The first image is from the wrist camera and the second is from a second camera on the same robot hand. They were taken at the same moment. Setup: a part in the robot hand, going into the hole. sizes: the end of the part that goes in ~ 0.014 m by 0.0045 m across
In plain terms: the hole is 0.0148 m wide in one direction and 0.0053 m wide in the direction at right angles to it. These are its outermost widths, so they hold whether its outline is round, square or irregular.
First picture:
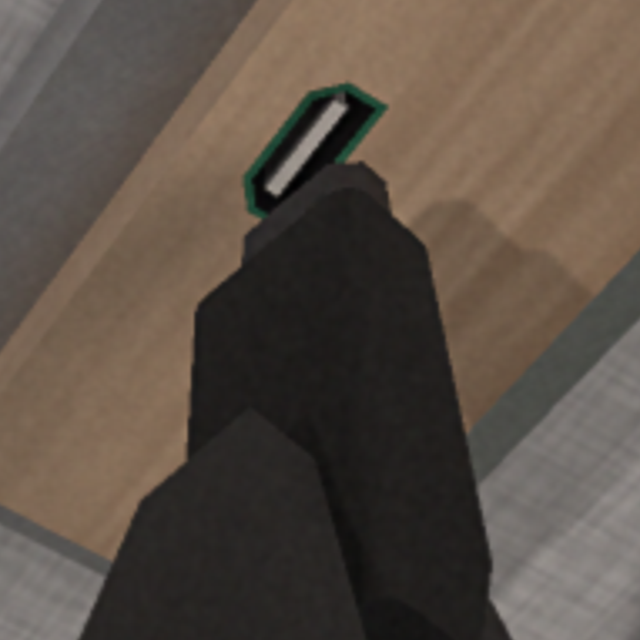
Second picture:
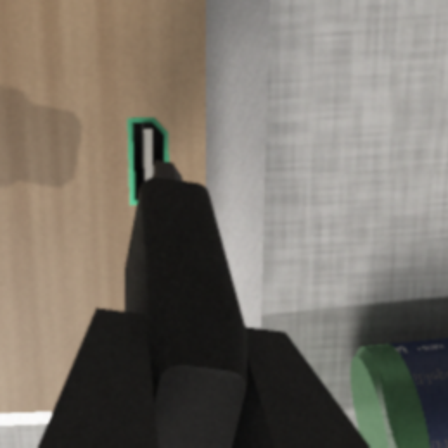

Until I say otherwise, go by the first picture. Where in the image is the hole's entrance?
(305, 153)
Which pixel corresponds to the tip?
(304, 214)
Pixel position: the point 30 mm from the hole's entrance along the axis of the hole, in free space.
(322, 371)
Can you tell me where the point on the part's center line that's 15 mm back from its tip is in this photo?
(312, 332)
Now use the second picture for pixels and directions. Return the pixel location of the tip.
(161, 202)
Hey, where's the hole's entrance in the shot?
(148, 161)
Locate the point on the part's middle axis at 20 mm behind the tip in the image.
(172, 279)
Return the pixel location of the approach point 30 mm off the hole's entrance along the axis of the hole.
(161, 264)
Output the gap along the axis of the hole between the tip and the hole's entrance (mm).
12.4
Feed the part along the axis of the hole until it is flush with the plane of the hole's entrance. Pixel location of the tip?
(156, 166)
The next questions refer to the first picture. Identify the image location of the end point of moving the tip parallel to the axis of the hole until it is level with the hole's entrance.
(299, 139)
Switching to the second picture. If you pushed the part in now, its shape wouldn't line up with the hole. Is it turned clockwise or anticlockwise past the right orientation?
It's turned clockwise past it.
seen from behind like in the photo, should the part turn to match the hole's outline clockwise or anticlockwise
anticlockwise
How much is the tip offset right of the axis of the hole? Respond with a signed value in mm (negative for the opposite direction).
1.2
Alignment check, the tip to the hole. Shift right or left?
Left
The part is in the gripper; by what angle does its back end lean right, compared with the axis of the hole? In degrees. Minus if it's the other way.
-0.3
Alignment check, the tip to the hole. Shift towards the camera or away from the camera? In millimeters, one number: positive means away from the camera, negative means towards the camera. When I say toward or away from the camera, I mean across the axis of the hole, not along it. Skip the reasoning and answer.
-1.0
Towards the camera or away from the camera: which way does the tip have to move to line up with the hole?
Towards
